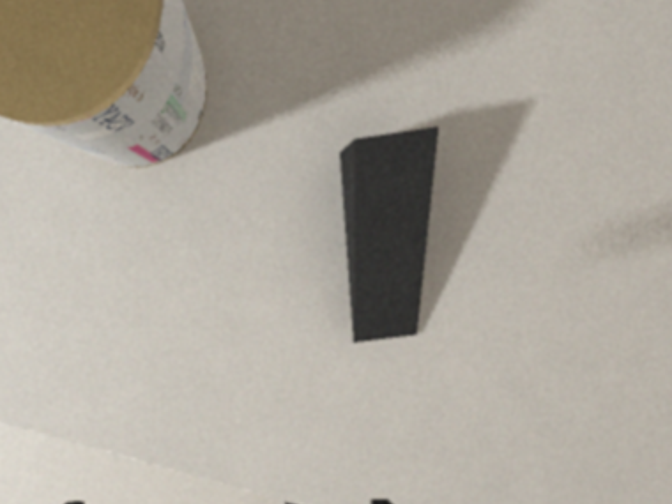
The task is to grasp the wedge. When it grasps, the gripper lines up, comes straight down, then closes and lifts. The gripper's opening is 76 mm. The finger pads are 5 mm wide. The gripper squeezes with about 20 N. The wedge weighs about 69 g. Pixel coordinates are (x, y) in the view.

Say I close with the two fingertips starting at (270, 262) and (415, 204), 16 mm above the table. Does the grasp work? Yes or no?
No
